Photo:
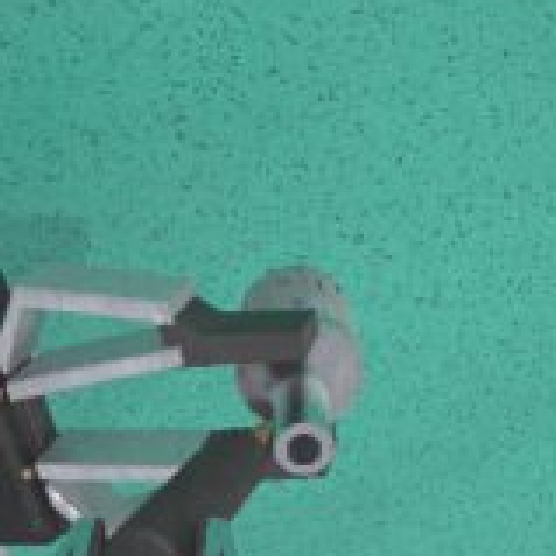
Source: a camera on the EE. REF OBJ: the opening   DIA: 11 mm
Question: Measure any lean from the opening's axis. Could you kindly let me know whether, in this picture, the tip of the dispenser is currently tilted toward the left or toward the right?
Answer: The tip is tilted toward the right.

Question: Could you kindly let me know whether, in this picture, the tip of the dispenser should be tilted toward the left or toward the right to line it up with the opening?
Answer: The tip should be tilted toward the left.
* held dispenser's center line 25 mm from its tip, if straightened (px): (269, 469)

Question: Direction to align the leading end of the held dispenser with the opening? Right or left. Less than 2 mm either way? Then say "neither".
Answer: right
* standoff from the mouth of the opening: 0.002 m
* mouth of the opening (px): (304, 449)
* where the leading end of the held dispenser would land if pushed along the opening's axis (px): (269, 419)

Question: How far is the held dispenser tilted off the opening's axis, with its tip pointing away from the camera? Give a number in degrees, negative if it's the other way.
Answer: +13
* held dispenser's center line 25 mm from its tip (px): (245, 449)

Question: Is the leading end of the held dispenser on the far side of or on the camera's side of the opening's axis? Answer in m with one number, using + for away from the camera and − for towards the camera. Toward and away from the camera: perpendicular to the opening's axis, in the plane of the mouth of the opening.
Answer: -0.011

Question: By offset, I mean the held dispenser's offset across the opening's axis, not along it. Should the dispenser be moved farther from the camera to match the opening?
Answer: Yes
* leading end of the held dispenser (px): (269, 422)
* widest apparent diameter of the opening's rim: 37 px
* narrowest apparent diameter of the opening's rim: 31 px
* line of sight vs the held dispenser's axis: 21°
